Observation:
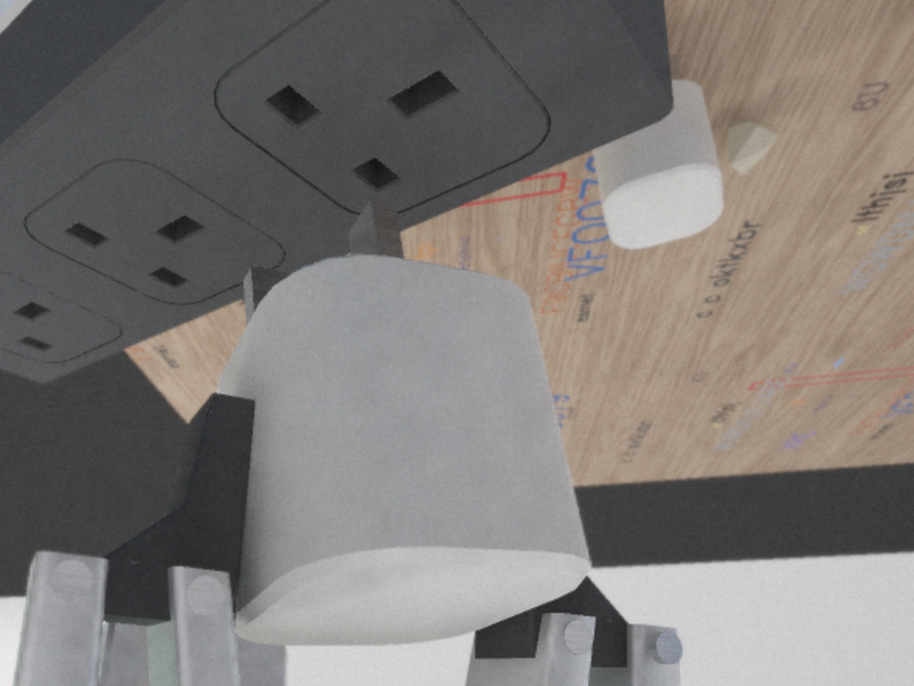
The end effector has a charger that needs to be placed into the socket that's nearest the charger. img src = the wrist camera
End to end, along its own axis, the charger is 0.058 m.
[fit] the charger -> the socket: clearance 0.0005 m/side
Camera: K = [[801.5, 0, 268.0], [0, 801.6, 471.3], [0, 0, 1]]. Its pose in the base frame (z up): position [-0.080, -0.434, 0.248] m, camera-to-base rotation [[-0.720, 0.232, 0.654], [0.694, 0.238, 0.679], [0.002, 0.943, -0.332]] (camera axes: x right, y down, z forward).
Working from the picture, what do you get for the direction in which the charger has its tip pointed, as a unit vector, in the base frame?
[0.09, 0.00, -1.00]
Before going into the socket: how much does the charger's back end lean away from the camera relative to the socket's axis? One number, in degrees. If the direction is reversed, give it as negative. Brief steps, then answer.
If it were straight, the charger would be seen about 58° from end-on
It's seen about 52° from end-on
Its back end leans 58 - 52 = 6° nearer to the camera, so its tip points further from the camera
So: -6
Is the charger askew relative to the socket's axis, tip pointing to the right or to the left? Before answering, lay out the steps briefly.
Tip at (350, 247)
50 mm back along its center line: (389, 551)
If it were straight, that would be at (338, 562)
The difference has a component of 50.2 px to the right
At about 7.36 px/mm, that's 50.2 / 7.36 = 6.8 mm
Its back end leans asin(6.8 / 50) = 8° that way, so its tip points to the left
So: Left
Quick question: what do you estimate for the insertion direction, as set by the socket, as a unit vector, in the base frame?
[-0.09, 0.00, -1.00]
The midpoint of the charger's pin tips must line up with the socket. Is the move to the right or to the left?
Right
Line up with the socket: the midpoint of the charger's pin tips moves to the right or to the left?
Right
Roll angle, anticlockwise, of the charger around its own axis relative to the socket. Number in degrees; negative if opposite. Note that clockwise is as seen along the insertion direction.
27
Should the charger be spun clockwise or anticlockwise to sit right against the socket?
clockwise
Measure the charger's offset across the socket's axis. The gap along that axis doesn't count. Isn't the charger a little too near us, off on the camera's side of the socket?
No
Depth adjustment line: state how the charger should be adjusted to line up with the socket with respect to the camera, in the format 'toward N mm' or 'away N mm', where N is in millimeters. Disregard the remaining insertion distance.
toward 3.6 mm
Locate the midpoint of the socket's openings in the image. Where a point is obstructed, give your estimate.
(382, 118)
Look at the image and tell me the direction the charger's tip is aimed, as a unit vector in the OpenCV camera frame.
[-0.07, -0.92, 0.39]
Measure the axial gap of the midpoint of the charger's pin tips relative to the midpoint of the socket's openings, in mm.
21.2
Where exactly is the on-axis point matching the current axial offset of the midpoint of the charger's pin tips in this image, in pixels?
(379, 234)
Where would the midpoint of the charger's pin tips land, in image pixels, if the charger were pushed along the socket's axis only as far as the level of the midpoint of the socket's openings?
(354, 133)
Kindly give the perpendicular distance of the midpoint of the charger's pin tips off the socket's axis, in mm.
5.8
